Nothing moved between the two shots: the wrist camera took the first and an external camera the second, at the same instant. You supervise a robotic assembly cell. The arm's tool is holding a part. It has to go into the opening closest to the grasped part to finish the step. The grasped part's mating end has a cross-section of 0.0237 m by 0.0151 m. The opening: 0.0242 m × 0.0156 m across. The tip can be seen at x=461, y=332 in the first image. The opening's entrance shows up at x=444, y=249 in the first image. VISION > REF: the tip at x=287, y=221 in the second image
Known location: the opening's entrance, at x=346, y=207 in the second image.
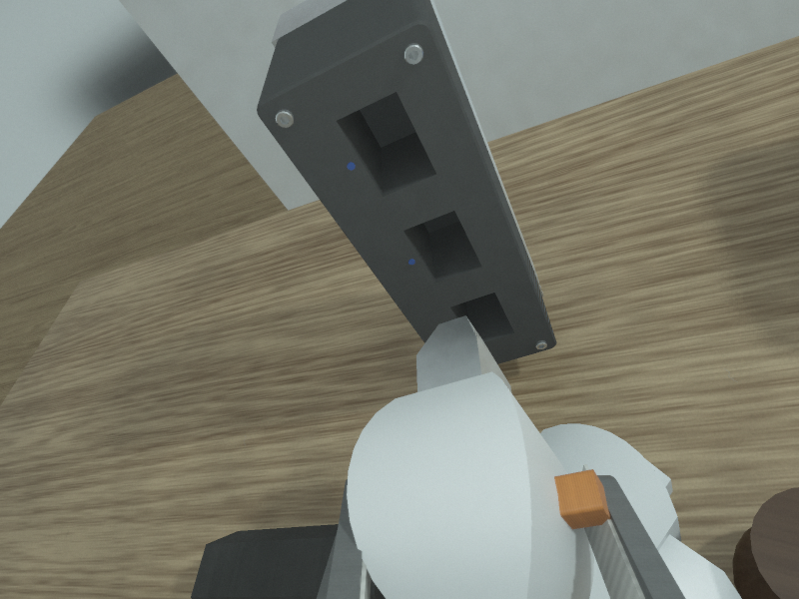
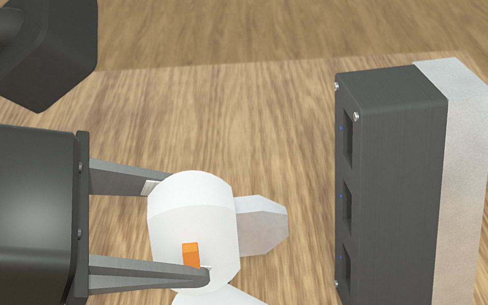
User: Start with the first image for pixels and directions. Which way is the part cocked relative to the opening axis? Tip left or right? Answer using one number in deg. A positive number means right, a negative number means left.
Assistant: 2
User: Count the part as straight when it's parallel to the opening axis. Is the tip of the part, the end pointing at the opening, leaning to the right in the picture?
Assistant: Yes
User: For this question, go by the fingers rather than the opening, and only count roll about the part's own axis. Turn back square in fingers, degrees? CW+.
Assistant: +27°
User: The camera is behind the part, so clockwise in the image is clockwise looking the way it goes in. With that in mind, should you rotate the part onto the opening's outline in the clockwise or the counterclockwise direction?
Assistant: Rotate it in the clockwise direction.
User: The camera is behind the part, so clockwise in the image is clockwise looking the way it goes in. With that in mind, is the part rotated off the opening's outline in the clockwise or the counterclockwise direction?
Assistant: It's rotated off in the counterclockwise direction.
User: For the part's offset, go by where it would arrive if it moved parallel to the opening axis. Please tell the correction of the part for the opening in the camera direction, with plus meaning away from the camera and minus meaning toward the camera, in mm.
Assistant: -3.0 mm
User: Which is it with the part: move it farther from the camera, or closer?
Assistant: Move it closer to the camera, 3.0 mm.
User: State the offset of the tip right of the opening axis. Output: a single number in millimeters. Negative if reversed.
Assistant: 1.0
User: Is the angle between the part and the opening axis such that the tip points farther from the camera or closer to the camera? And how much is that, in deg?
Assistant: 1 degree closer
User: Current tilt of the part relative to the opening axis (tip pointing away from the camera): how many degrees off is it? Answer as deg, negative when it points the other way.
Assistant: -1
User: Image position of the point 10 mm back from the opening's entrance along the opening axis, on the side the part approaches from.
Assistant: x=448, y=273
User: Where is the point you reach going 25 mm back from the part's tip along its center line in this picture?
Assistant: x=470, y=419
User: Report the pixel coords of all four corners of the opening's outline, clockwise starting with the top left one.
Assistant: x=403, y=230, x=454, y=210, x=482, y=266, x=435, y=283
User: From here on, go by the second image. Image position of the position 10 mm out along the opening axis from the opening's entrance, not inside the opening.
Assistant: x=326, y=210
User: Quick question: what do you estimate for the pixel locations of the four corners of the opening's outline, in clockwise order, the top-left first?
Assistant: x=342, y=177, x=351, y=194, x=351, y=237, x=342, y=219
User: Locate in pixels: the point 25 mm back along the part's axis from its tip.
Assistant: x=234, y=227
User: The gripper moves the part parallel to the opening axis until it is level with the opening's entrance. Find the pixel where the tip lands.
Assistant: x=347, y=213
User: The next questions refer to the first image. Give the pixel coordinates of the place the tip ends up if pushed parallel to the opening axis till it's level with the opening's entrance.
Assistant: x=448, y=256
